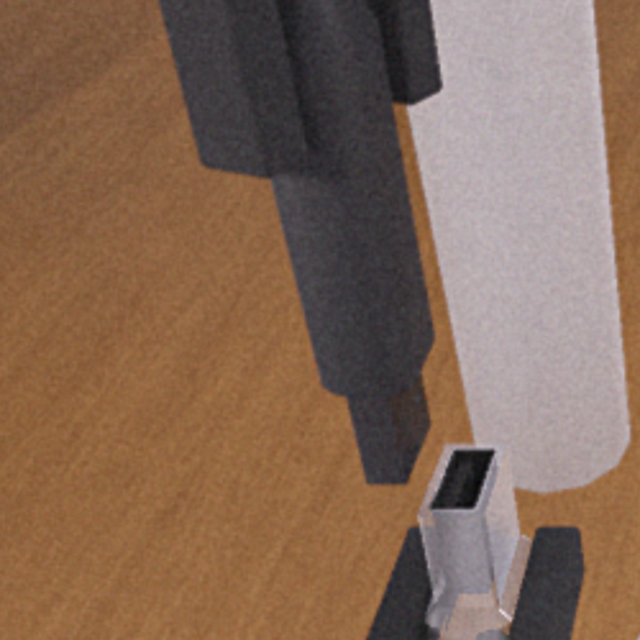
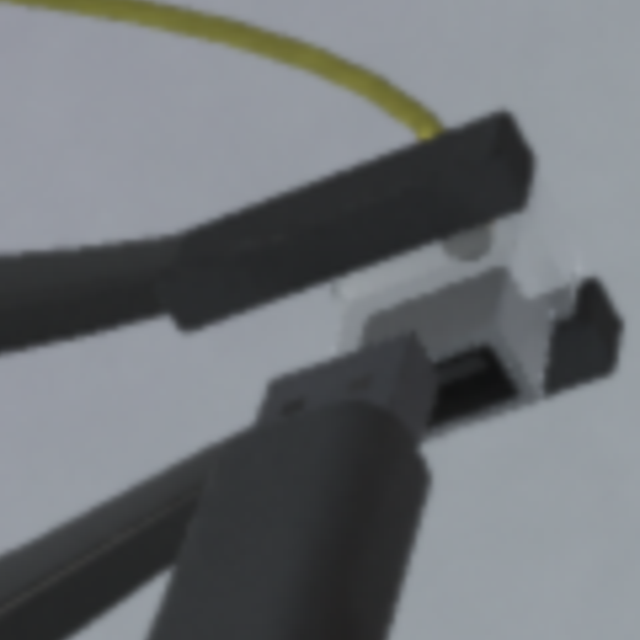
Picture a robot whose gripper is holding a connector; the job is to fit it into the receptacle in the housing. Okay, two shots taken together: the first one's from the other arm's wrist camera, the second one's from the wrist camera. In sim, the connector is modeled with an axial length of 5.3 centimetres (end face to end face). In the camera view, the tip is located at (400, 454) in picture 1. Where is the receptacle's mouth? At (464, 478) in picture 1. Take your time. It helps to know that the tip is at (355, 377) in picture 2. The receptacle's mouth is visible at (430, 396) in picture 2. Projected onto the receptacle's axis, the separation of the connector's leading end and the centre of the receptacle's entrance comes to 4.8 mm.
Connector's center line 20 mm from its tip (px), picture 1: (366, 296)
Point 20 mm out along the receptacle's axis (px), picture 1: (438, 323)
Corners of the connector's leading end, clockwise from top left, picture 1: (393, 424), (432, 424), (407, 486), (365, 486)
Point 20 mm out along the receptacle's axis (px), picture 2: (396, 549)
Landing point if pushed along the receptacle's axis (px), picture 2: (364, 343)
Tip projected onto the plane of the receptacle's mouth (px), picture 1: (407, 490)
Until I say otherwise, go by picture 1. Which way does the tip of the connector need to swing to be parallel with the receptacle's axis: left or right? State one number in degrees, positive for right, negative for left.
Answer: -1
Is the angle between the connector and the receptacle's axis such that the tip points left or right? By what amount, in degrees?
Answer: Right, 1 deg
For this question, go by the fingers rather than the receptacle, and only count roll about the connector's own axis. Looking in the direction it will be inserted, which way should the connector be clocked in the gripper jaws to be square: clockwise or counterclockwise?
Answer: Clockwise
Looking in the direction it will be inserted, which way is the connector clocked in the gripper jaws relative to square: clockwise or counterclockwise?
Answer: Counterclockwise
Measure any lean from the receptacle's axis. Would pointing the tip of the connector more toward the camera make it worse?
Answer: No
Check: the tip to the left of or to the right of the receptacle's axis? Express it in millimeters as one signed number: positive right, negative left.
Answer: -6
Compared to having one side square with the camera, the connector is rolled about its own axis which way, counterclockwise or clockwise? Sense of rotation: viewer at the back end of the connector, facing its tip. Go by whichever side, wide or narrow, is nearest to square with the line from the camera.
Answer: Clockwise
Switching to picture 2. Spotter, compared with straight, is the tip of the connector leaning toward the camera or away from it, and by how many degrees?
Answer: Toward the camera, 2°
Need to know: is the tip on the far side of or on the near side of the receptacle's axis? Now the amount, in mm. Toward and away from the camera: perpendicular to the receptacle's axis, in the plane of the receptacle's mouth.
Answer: Near side, 3 mm
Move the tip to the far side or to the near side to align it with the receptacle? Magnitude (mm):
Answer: Far side, 3 mm
